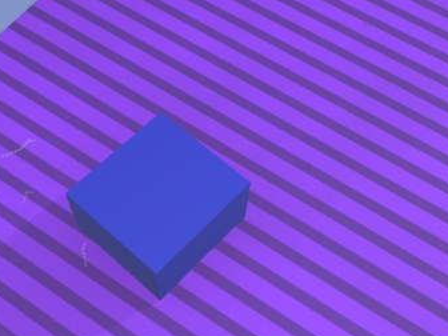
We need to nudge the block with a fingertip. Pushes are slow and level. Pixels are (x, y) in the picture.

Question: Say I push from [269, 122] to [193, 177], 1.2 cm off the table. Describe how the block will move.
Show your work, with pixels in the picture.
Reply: In the picture, it goes mostly left.
The center of mass is at [160, 205].
The push's line passes through the center of mass.
Pushing left, through the center of mass, slides it with almost no turn.
Answer: It slides along with almost no turn.
